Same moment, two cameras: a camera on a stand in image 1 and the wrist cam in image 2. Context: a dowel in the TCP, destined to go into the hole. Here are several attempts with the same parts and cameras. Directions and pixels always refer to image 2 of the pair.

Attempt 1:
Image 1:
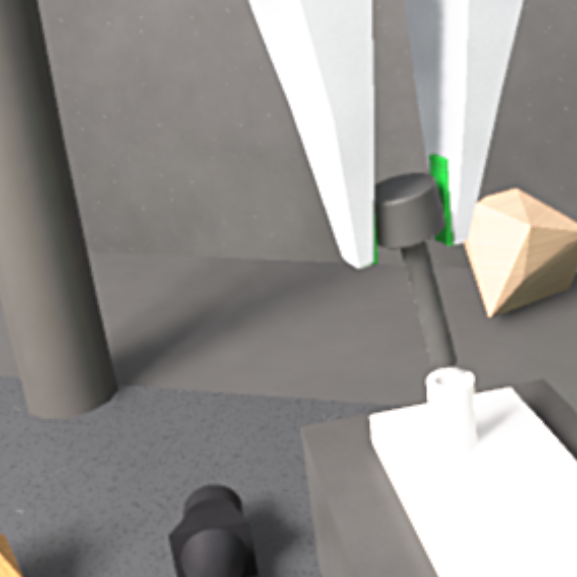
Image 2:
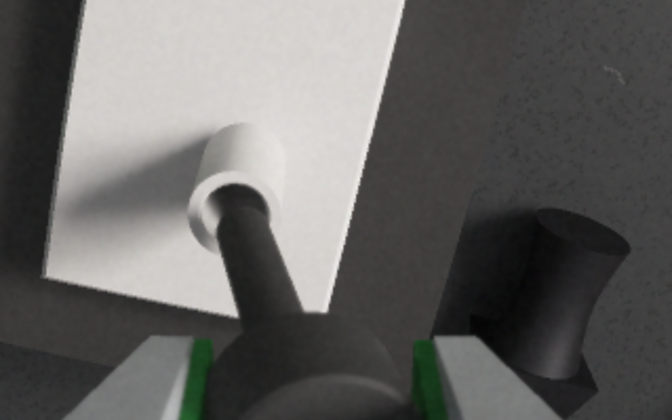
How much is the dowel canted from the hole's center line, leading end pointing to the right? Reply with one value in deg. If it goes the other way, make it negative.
-11
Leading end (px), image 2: (242, 232)

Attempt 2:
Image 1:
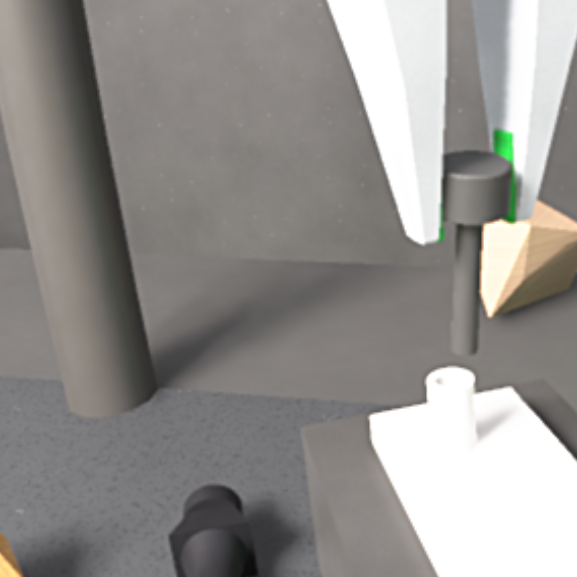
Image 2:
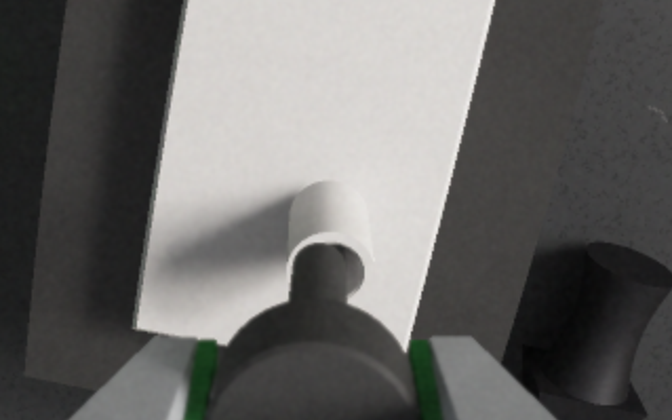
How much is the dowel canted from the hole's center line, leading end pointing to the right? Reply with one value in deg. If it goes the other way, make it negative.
1
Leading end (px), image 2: (318, 268)

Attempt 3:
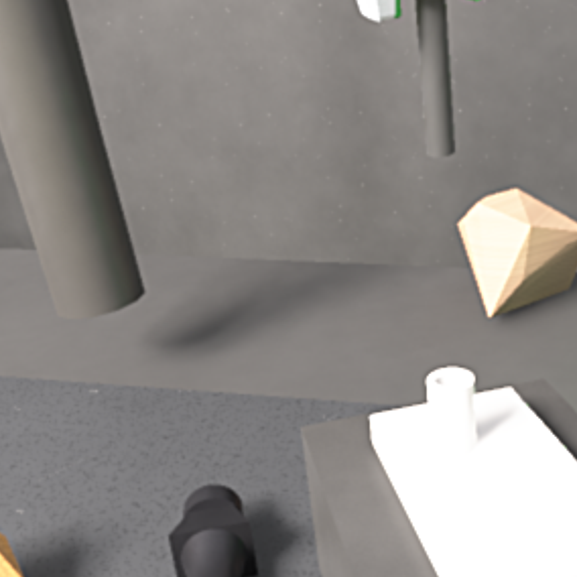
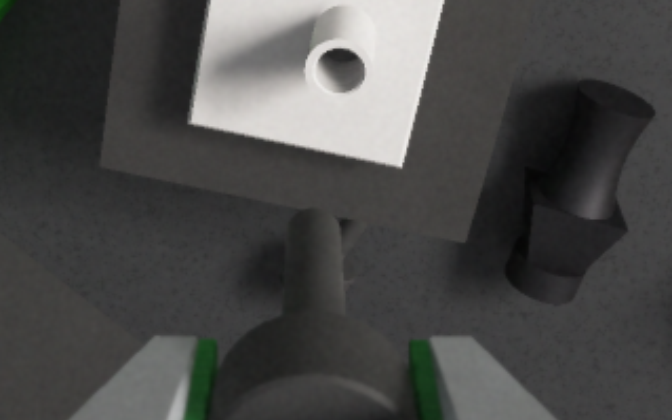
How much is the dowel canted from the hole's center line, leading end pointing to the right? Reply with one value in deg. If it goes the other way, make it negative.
-3
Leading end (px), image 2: (313, 233)
